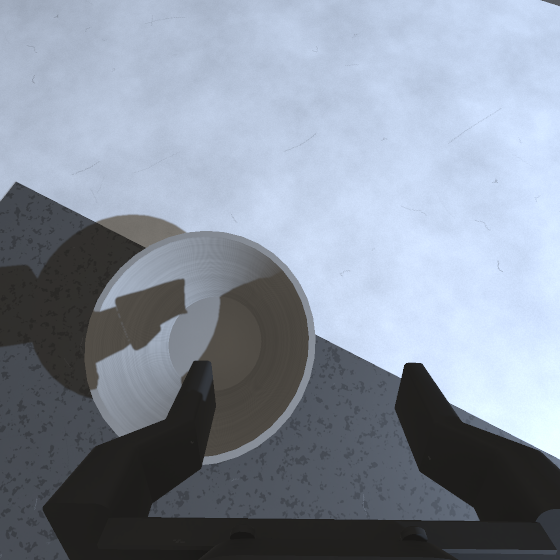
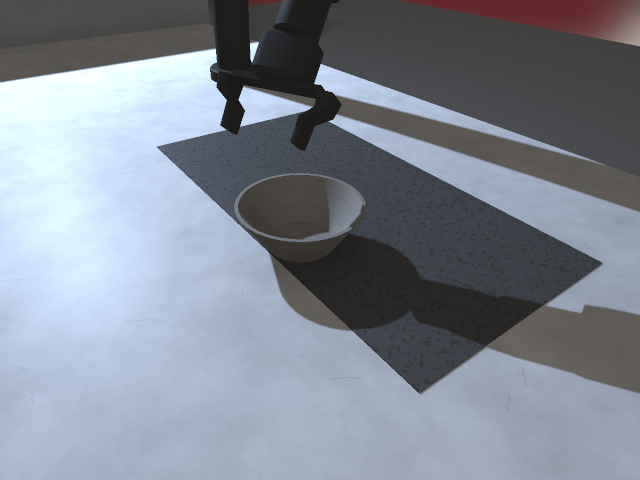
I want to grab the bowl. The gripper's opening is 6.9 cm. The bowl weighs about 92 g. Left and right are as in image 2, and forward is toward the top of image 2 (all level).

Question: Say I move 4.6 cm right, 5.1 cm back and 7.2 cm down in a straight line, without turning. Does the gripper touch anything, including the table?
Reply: Yes.
